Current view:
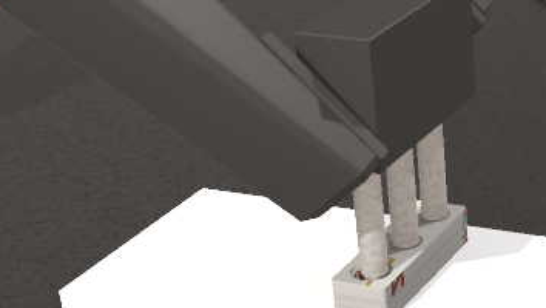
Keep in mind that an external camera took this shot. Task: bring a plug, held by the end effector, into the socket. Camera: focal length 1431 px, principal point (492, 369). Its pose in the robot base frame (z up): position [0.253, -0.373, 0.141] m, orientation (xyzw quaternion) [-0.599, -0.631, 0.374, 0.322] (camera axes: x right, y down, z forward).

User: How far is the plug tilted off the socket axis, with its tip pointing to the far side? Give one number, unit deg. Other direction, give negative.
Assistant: 0

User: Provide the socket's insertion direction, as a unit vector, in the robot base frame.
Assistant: [0.00, 0.00, -1.00]

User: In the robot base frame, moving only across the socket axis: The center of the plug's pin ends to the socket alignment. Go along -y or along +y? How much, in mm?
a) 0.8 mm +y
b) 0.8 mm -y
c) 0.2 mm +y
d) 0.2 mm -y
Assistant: b

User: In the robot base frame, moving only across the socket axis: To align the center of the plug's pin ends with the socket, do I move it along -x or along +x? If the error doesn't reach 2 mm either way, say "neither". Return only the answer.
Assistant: neither

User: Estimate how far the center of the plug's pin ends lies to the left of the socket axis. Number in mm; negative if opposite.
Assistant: -0.7
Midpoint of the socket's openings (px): (401, 241)
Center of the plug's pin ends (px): (405, 242)
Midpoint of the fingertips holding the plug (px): (409, 110)
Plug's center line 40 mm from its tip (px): (388, 20)
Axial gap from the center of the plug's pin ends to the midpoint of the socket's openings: 0.2 mm
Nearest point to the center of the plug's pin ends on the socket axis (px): (401, 240)
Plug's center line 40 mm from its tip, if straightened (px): (388, 20)
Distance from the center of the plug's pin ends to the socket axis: 1.0 mm
